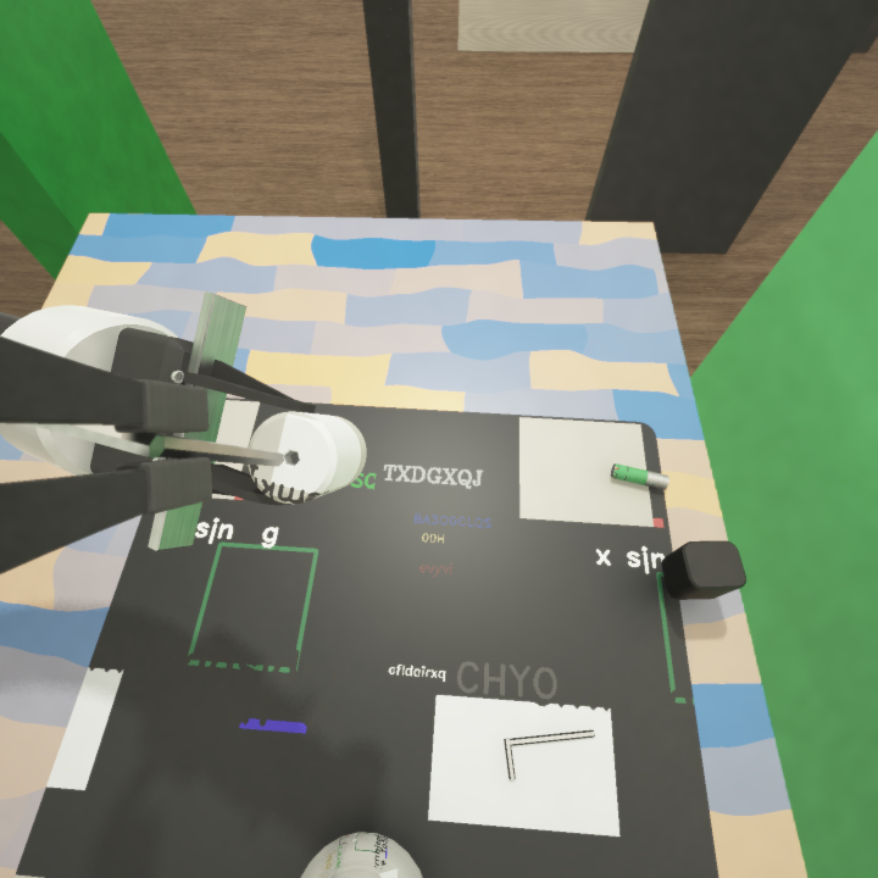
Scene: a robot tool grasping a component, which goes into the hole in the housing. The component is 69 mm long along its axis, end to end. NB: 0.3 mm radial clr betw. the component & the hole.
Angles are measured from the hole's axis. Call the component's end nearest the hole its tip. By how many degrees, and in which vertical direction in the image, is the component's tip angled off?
5.4° down

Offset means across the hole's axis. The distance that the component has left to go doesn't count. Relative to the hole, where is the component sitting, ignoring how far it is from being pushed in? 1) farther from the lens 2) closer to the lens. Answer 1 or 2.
1

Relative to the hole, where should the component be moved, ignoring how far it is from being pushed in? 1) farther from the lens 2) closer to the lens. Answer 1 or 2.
2

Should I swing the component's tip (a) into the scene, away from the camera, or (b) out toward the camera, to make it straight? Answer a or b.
b
